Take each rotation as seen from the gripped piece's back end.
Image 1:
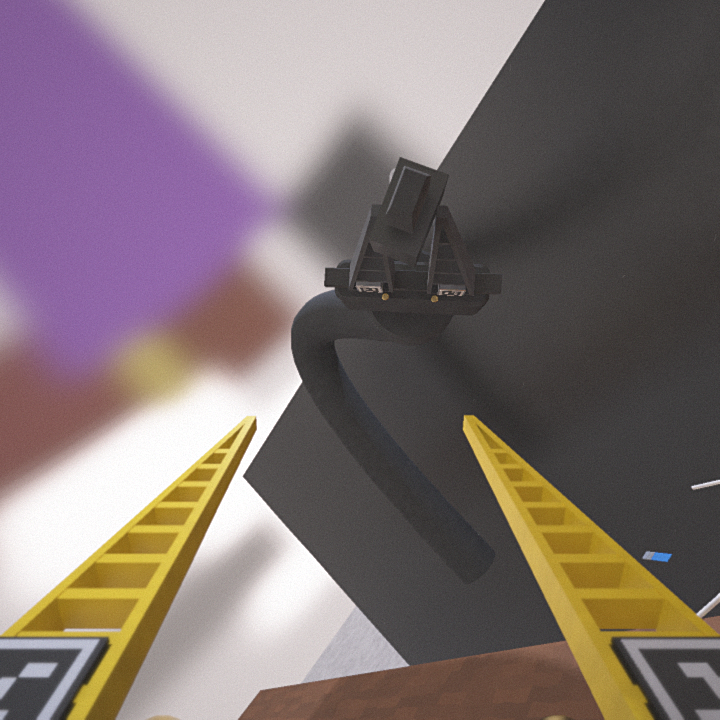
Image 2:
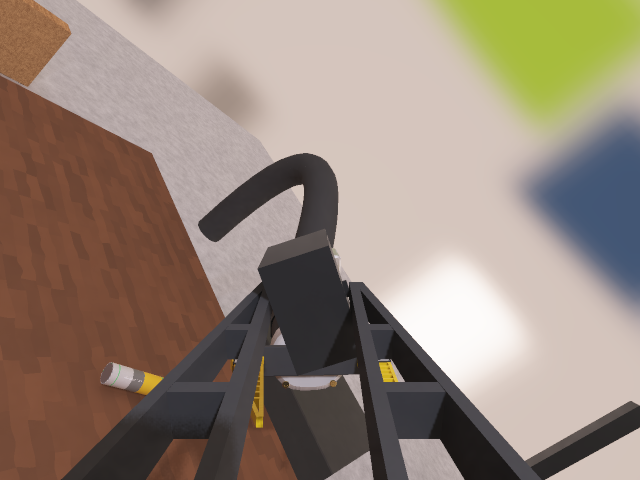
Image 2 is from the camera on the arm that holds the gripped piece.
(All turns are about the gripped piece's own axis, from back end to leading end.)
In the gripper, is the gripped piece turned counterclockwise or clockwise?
counterclockwise
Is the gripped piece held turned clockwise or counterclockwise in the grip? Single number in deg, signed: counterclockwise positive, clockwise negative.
18
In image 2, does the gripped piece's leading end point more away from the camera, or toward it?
away
